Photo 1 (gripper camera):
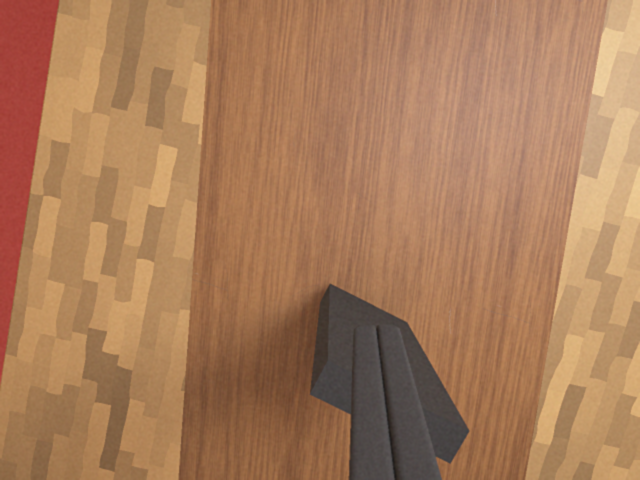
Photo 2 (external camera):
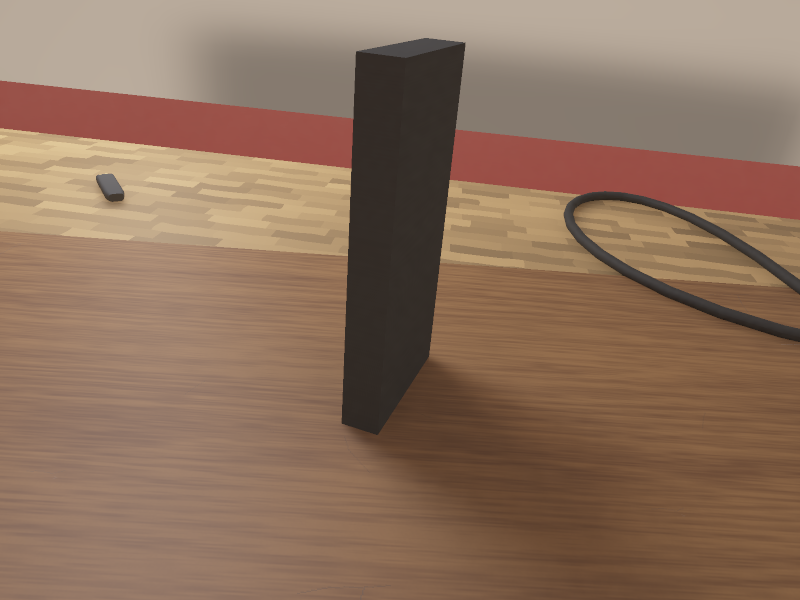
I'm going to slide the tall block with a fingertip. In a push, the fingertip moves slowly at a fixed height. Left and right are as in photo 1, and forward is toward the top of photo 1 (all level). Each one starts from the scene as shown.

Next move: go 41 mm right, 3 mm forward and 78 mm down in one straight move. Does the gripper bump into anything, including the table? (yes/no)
no

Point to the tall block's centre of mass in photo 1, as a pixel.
[372, 347]

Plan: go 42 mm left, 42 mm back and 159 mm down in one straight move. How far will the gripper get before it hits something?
About 51 mm

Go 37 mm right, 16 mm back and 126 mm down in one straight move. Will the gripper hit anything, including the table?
Yes.

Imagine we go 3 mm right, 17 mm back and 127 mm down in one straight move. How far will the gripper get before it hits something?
About 60 mm
